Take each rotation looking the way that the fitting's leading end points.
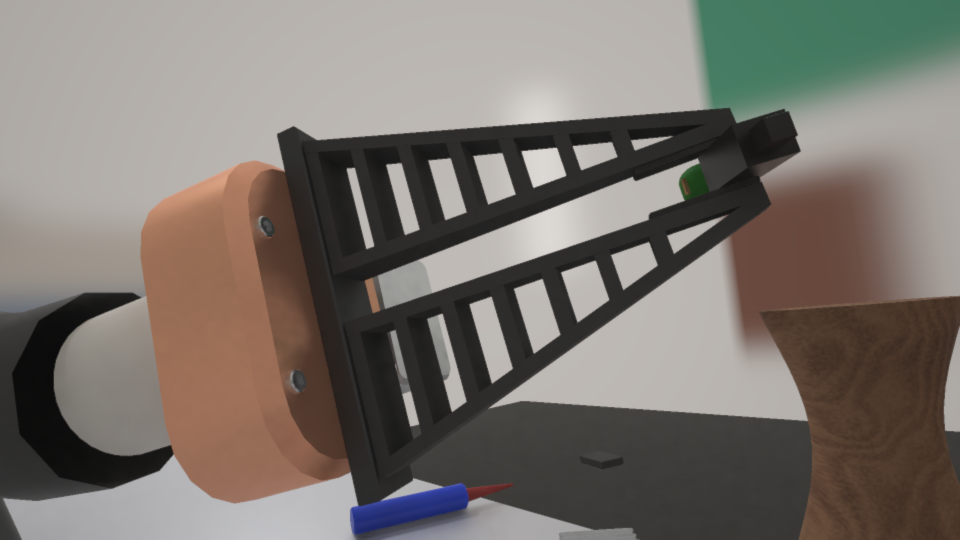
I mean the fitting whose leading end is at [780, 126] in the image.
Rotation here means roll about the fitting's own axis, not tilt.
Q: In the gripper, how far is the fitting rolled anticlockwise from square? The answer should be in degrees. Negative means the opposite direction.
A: 0
